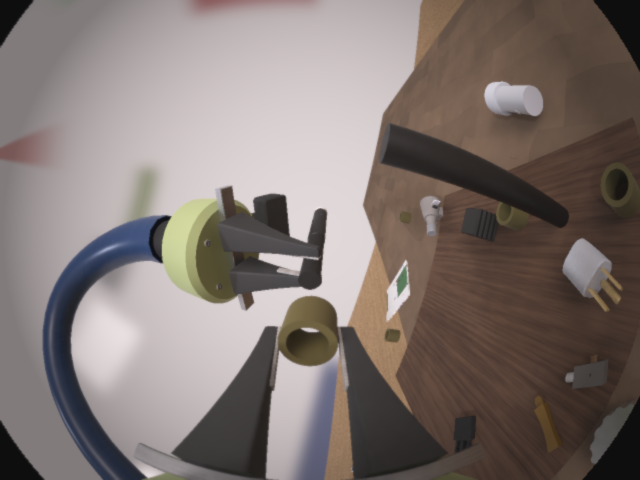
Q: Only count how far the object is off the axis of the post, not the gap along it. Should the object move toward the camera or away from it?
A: toward
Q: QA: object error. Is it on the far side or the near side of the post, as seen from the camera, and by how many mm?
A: Far side, 3.4 mm
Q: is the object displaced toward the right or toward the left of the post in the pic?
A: toward the right
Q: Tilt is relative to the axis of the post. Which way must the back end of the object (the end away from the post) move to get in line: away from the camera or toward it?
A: Away from the camera
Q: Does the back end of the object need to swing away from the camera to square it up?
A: Yes
